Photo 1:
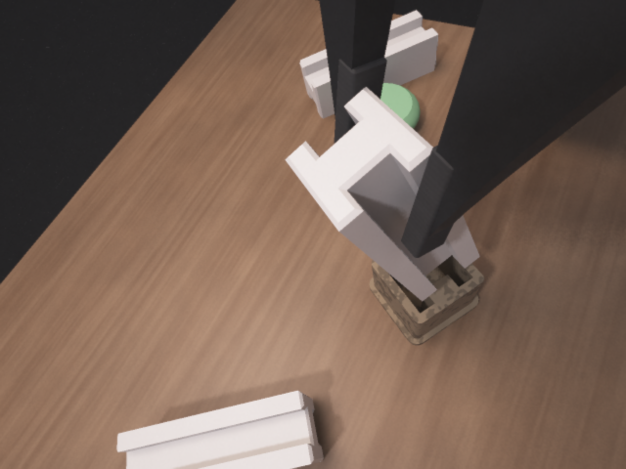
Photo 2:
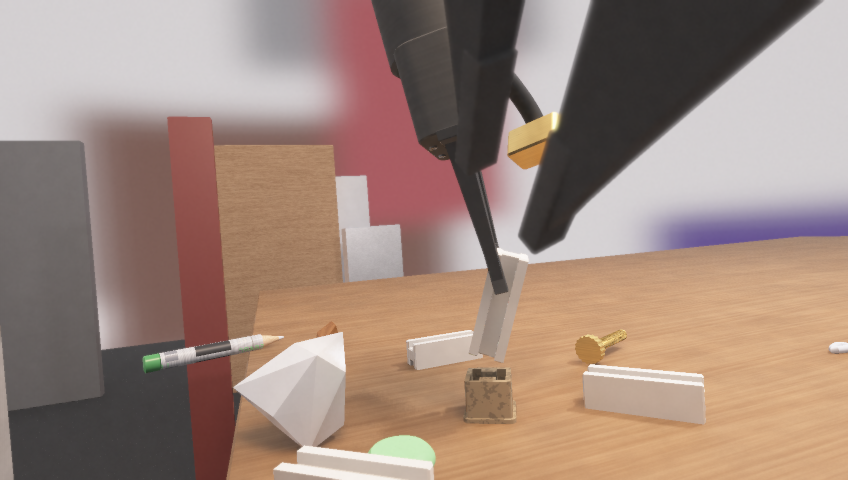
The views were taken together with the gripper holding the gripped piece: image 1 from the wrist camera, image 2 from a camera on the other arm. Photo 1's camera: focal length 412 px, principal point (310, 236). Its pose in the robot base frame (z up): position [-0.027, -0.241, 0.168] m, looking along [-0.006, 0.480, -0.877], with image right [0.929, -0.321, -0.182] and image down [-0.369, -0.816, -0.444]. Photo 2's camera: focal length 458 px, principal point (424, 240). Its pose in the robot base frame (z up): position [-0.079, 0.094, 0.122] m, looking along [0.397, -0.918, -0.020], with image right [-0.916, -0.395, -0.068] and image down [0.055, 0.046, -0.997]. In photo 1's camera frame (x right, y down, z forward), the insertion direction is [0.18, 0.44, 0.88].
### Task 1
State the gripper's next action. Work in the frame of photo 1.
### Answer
Swing the gripped piece's top 14.9° right and 9.4° away from the camera, pivoting on its leading end. Then guide it straight in.
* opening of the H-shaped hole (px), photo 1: (425, 270)
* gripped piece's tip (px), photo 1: (428, 254)
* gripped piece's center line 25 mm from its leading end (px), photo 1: (408, 228)
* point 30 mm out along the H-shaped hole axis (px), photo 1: (432, 232)
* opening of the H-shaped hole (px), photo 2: (488, 374)
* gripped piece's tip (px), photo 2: (486, 353)
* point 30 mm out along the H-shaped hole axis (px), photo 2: (485, 328)
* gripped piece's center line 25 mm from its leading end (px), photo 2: (495, 317)
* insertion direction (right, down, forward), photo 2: [0.07, 1.00, 0.02]
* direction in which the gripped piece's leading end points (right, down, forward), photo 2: [-0.20, 0.97, 0.15]
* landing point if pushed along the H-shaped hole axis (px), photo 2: (488, 374)
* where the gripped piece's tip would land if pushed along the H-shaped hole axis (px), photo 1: (426, 270)
